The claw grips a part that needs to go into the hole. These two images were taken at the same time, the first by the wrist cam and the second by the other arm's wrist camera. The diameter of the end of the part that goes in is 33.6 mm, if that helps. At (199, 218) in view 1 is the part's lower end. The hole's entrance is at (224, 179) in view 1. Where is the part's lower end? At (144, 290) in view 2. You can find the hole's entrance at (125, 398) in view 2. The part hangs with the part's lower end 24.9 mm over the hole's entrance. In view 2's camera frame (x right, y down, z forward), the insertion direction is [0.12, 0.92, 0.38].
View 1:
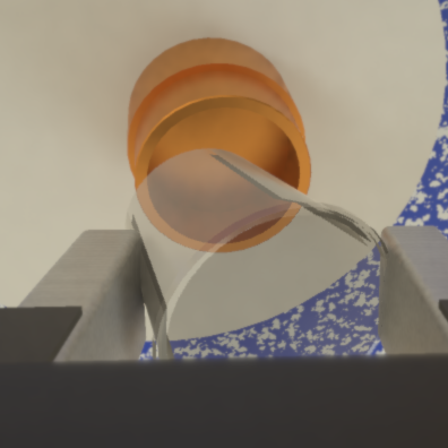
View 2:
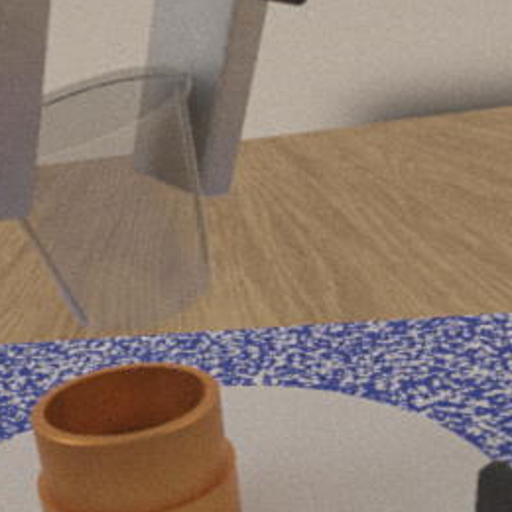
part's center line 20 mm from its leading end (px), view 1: (233, 262)
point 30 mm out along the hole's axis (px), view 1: (238, 241)
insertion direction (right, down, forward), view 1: [-0.19, -0.50, 0.85]
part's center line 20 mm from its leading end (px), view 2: (115, 213)
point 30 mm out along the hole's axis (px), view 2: (104, 277)
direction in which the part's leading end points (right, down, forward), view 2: [0.28, 0.77, 0.57]
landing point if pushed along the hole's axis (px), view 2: (158, 388)
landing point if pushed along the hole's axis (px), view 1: (192, 169)
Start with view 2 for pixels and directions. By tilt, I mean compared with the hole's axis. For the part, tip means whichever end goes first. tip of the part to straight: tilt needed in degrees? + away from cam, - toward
-12°
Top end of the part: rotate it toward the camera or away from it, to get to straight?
Away
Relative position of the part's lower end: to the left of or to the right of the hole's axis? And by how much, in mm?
8.4 mm right
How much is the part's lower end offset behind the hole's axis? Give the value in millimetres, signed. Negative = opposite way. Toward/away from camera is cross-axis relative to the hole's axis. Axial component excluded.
2.8
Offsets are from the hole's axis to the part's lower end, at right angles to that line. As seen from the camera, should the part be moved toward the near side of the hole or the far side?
near
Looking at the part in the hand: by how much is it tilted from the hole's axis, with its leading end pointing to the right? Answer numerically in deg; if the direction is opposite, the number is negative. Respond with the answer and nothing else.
11
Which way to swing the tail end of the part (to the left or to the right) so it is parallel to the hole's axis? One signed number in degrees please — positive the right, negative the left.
11
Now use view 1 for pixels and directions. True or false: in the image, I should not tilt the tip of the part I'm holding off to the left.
True
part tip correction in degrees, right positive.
16
